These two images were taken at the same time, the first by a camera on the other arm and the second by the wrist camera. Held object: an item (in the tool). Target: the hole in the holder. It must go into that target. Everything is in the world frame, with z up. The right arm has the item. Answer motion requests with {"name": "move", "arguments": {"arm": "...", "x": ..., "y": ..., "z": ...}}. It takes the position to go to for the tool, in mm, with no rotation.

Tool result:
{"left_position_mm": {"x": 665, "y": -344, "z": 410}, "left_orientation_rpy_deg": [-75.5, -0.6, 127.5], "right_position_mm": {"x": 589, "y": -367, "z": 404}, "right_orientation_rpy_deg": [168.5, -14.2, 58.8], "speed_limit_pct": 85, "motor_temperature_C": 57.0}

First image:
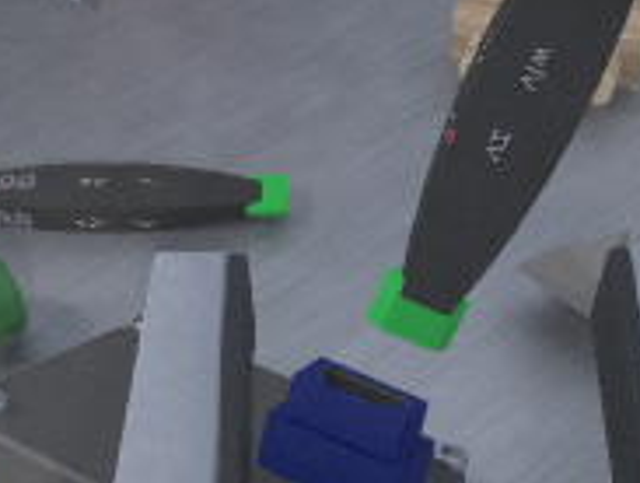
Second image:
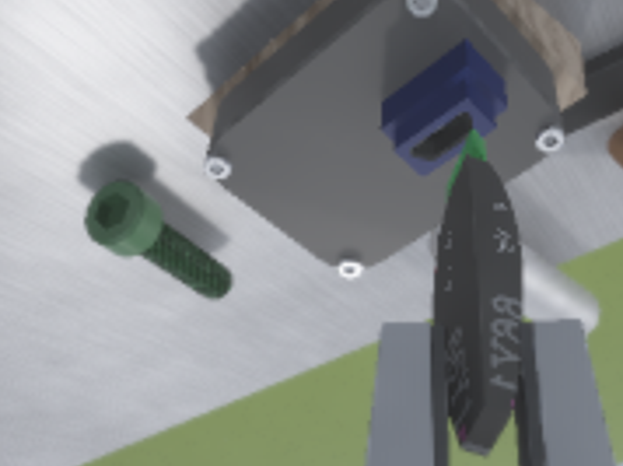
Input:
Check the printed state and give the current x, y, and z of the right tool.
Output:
{"x": 589, "y": -367, "z": 404}
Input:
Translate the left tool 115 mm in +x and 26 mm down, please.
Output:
{"name": "move", "arguments": {"arm": "left", "x": 780, "y": -344, "z": 384}}
